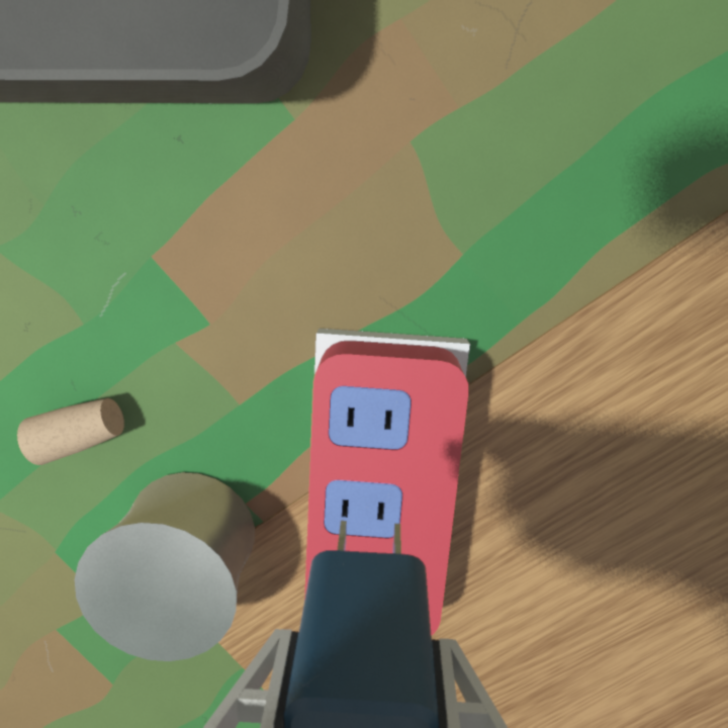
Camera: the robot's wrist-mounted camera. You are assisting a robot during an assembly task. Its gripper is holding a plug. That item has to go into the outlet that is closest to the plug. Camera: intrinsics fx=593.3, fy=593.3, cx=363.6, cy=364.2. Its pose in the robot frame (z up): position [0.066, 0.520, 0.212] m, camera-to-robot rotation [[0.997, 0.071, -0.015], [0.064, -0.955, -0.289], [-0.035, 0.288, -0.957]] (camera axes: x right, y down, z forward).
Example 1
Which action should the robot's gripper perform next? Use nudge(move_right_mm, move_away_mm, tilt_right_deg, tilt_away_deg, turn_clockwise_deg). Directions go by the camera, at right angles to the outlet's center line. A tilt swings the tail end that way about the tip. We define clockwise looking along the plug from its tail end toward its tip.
nudge(-2.0, -3.8, 0, -6, 1)

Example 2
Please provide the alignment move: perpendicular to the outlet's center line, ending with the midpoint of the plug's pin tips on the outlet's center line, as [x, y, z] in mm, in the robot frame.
[-2.0, 3.8, 0.0]

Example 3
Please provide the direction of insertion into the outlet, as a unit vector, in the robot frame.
[0.00, 0.00, -1.00]

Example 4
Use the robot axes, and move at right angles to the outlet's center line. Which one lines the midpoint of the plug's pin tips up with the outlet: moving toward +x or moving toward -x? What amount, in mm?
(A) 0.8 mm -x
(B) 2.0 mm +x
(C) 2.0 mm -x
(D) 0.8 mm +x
C
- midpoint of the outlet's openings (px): [369, 418]
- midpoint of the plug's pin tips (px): [370, 531]
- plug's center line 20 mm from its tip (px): [367, 593]
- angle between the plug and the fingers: 0°
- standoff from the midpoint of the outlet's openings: 62.3 mm
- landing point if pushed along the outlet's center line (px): [374, 429]
